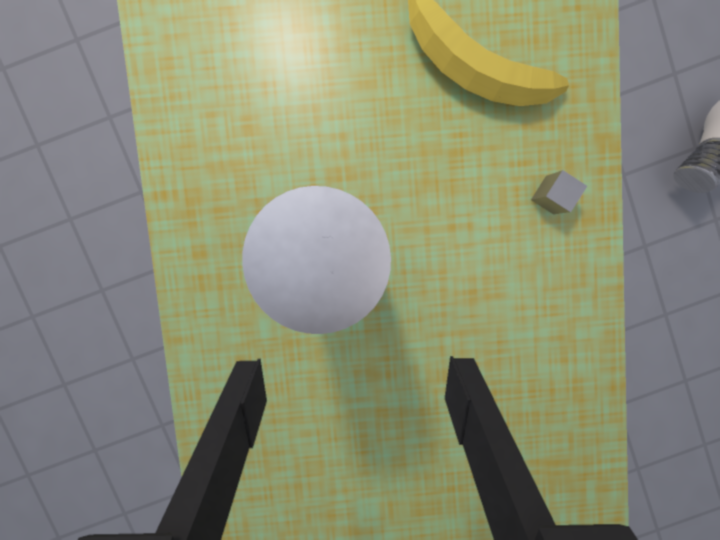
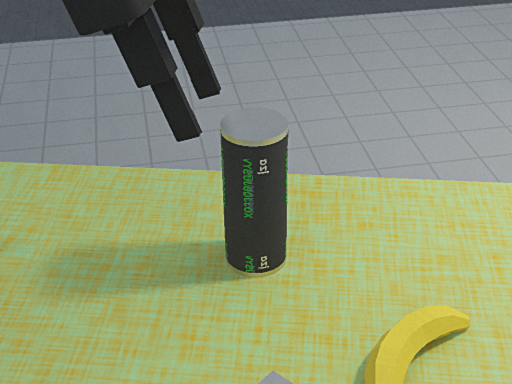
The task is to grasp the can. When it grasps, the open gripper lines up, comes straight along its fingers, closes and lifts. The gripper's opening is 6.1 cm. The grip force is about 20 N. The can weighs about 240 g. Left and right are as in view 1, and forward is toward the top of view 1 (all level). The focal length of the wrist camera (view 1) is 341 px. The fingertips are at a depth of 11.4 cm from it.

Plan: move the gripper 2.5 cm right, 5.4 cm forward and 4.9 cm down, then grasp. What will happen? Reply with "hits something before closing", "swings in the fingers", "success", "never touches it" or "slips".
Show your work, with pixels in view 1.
Open fingertips: (343, 224) and (474, 223)
Their height above the table: 9.6 cm
Way in: a finger hits the can at (338, 283).
Answer: hits something before closing

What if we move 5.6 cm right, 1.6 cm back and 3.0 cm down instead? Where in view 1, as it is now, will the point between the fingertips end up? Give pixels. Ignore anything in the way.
(487, 386)

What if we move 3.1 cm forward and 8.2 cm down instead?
(355, 267)

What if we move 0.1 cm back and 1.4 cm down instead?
(356, 365)

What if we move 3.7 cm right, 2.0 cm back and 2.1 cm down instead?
(448, 406)
